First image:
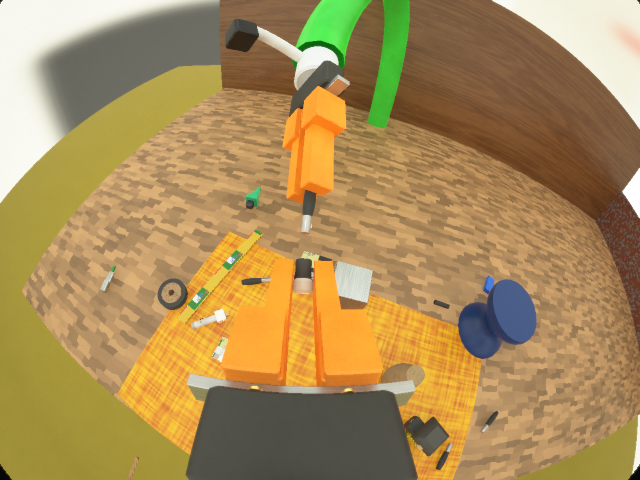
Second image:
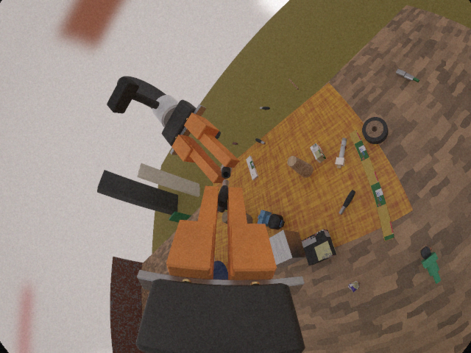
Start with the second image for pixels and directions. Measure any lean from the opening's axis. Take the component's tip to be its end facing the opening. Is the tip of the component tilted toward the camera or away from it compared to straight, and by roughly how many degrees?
Toward the camera, 3°
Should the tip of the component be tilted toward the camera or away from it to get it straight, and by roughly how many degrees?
Away from the camera, 3°
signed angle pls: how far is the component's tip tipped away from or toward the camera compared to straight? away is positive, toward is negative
-3°
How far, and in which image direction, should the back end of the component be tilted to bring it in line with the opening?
5° to the right
